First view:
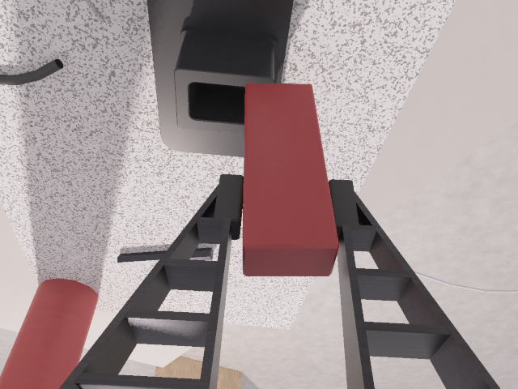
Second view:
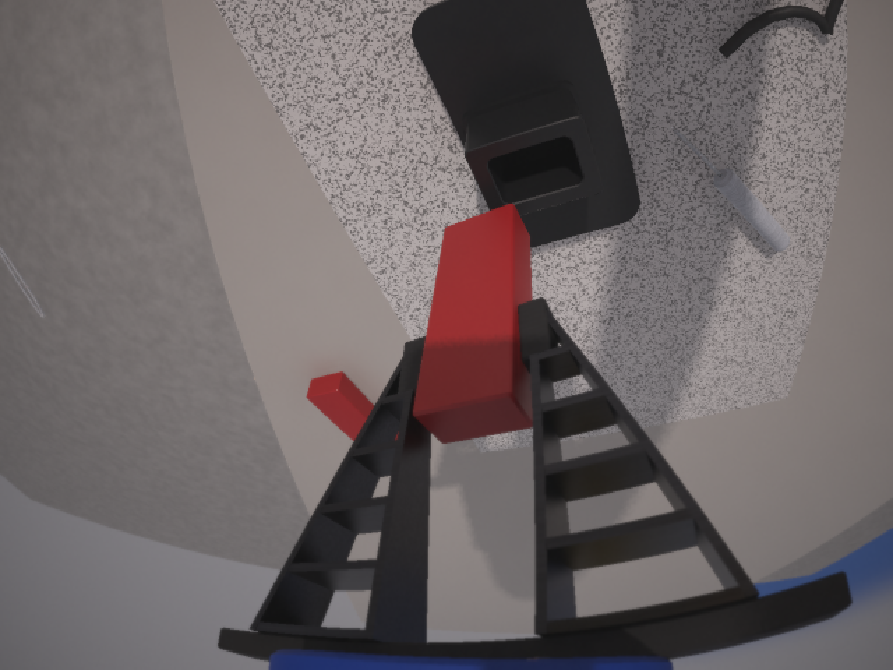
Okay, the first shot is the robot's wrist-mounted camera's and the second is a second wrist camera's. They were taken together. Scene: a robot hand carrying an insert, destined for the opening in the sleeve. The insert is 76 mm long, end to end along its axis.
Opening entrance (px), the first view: [223, 104]
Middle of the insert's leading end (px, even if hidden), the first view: [277, 99]
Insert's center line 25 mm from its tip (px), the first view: [280, 140]
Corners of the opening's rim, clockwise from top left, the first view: [188, 82], [259, 89], [255, 125], [189, 119]
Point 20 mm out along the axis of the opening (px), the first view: [219, 134]
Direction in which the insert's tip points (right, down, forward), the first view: [-0.01, -0.75, 0.66]
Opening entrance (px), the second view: [536, 172]
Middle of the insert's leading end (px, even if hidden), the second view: [487, 231]
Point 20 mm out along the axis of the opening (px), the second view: [541, 203]
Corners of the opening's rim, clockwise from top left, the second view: [485, 161], [570, 135], [585, 183], [505, 206]
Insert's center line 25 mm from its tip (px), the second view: [484, 279]
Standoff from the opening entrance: 9.0 mm
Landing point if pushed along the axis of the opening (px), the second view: [487, 217]
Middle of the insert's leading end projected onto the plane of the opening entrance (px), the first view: [277, 86]
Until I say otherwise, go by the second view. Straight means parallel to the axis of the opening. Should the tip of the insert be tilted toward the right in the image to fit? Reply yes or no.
no
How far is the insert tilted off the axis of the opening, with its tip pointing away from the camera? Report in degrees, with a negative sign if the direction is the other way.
0
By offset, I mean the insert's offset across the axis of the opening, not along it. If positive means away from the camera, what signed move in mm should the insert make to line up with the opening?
-17.2 mm
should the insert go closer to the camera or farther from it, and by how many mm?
closer to the camera, 17.2 mm
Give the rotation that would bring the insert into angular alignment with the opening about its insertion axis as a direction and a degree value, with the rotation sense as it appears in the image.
clockwise 4 deg
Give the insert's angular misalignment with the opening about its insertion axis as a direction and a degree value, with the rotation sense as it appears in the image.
anticlockwise 4 deg
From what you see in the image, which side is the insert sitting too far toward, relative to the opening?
The left
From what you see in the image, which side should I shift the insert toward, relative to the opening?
The right
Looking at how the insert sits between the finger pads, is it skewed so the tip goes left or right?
Right
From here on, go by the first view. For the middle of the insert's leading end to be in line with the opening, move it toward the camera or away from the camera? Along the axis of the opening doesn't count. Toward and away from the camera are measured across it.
Away
